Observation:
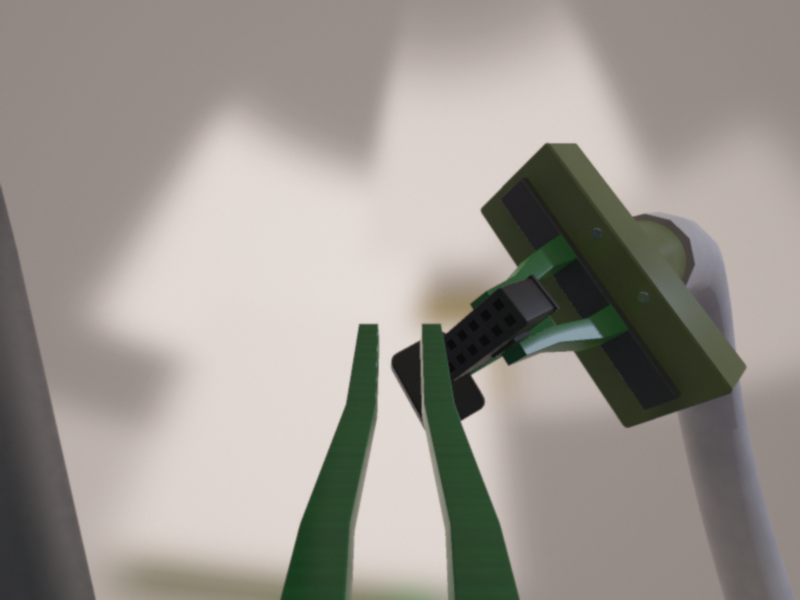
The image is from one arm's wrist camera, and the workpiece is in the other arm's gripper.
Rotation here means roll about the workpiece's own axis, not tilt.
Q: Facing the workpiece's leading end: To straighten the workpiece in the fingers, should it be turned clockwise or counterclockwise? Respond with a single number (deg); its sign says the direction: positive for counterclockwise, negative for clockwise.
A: -4.4

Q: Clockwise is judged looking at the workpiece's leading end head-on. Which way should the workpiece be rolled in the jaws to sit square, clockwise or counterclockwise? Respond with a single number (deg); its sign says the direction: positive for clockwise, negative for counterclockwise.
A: 4.4
